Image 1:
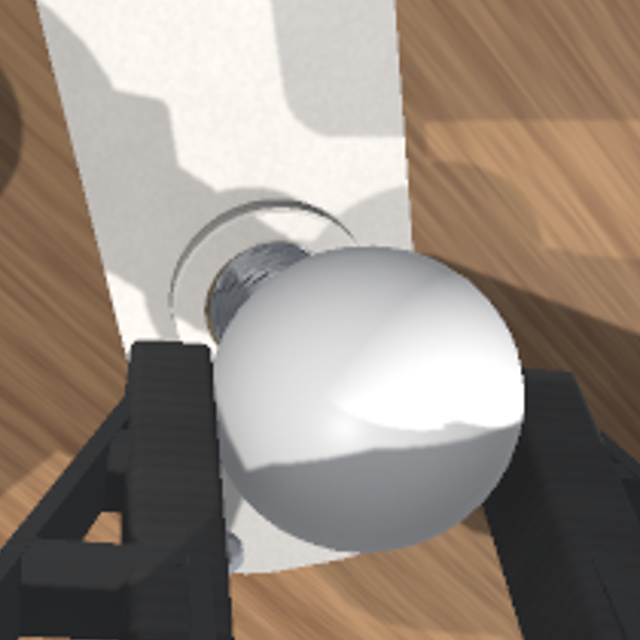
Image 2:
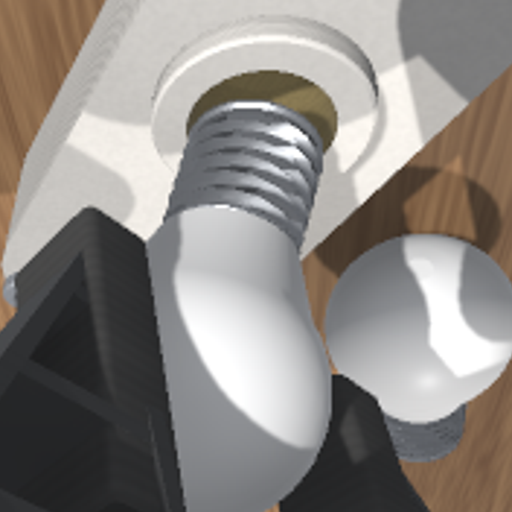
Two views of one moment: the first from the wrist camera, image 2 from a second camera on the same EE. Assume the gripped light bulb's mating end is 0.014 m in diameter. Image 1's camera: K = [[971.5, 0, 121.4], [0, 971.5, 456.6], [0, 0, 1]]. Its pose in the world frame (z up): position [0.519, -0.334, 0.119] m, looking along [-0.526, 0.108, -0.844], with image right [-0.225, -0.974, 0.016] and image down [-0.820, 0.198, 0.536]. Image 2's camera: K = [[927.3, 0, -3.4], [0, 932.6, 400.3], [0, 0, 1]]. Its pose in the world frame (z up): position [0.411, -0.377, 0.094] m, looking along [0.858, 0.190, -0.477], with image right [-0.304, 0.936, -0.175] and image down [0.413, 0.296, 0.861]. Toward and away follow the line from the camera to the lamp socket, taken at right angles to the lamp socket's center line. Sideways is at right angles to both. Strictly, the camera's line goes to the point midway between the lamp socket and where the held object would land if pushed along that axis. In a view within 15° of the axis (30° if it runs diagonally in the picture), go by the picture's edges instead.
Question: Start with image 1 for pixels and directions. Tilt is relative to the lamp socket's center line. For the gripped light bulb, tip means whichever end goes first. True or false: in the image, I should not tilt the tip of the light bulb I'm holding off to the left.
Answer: True
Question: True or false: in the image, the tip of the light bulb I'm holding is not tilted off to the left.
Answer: False
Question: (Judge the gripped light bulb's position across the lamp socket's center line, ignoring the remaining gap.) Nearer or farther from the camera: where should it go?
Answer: farther
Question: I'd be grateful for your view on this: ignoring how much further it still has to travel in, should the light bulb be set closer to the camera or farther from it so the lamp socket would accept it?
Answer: farther
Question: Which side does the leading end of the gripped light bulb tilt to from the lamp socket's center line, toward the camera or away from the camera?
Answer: away
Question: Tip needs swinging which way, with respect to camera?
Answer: Toward the camera.
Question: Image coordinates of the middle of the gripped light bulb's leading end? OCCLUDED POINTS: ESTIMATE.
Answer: [270, 303]
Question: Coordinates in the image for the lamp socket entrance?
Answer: [272, 307]
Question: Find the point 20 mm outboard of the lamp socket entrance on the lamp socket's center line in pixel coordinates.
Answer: [303, 394]
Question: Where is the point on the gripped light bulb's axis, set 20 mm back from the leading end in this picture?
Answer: [325, 362]
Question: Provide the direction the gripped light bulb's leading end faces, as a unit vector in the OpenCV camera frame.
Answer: [-0.11, -0.41, 0.90]
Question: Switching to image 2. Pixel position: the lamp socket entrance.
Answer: [260, 129]
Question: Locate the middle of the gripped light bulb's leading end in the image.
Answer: [256, 145]
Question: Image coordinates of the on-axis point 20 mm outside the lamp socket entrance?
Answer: [251, 287]
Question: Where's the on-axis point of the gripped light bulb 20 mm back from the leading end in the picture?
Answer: [211, 306]
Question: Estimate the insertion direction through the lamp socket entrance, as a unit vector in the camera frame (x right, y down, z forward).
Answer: [0.18, -0.86, 0.48]
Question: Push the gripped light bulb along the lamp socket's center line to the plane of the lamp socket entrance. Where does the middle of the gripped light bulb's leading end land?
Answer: [256, 137]
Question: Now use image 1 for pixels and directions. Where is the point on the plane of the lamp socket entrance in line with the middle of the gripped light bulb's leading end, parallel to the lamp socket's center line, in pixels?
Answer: [268, 299]
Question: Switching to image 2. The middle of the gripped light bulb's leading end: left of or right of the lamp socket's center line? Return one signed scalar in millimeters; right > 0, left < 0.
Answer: -0.3
